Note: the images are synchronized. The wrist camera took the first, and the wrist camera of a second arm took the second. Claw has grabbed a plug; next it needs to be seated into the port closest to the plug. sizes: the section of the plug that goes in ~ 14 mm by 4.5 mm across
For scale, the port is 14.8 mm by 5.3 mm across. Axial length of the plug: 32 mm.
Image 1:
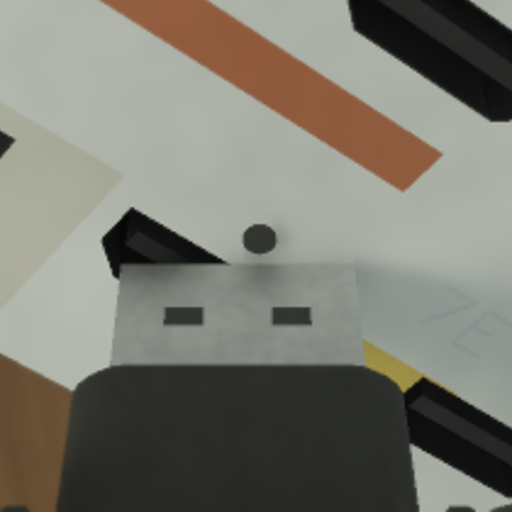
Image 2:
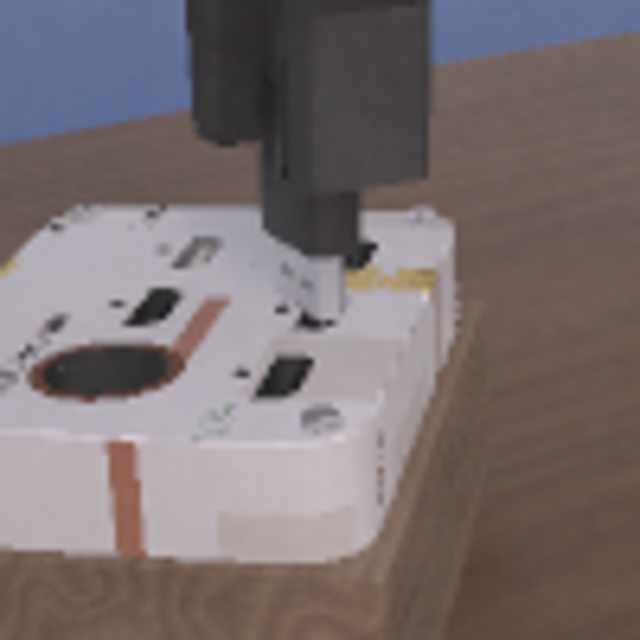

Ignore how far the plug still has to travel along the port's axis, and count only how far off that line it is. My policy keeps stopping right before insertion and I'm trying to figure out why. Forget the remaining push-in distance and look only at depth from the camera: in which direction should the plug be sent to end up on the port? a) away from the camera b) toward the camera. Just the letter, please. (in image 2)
b

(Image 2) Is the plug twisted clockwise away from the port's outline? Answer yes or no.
No

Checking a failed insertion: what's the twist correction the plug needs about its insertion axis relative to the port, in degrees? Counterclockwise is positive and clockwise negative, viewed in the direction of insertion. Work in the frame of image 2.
-37°

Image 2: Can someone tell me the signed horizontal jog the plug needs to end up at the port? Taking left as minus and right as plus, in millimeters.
+1 mm

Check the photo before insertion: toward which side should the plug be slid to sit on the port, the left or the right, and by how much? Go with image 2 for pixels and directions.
The right, 1 mm
